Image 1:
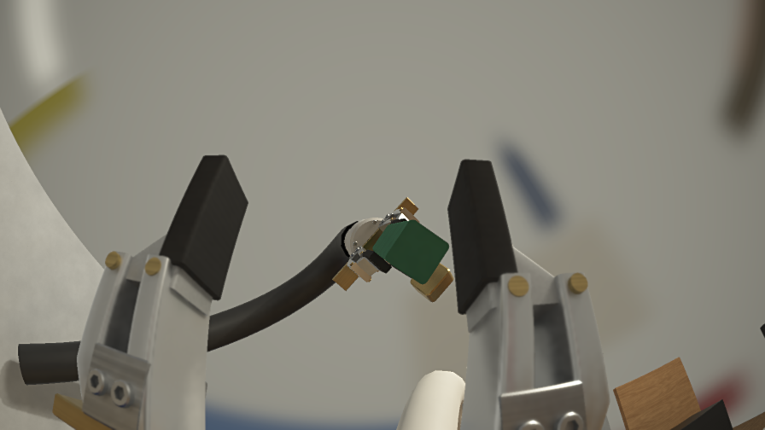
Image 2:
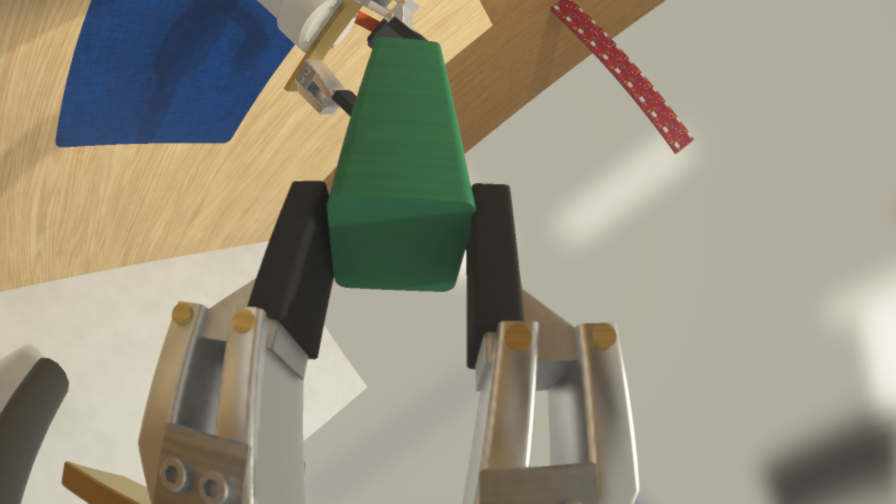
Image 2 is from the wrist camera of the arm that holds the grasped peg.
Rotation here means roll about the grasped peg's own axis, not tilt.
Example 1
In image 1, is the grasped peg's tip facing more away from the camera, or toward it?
Toward
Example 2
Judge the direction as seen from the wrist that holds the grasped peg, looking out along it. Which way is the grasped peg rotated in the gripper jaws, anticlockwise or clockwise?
Clockwise
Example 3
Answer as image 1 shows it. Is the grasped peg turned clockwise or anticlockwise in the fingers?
Anticlockwise
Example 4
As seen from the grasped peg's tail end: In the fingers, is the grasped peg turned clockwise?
Yes
